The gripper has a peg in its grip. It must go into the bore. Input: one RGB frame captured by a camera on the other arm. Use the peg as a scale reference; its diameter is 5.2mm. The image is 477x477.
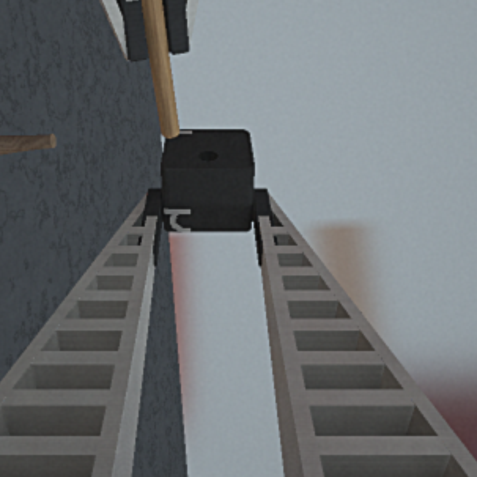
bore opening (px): (208, 155)
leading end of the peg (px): (170, 134)
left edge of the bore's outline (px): (198, 156)
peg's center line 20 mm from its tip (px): (161, 68)
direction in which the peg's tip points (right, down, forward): [0.09, 0.84, 0.53]
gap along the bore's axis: 8.5 mm
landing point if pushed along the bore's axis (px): (171, 160)

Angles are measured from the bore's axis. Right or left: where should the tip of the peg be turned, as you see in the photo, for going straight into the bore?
left

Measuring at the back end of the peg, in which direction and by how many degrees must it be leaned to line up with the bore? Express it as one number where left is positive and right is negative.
-5°

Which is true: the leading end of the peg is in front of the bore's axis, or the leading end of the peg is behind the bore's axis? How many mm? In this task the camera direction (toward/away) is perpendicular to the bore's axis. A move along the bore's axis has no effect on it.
in front, 2.2 mm

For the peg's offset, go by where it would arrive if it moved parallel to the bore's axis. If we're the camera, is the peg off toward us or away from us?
toward us

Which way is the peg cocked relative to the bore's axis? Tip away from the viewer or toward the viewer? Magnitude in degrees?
away, 4 degrees
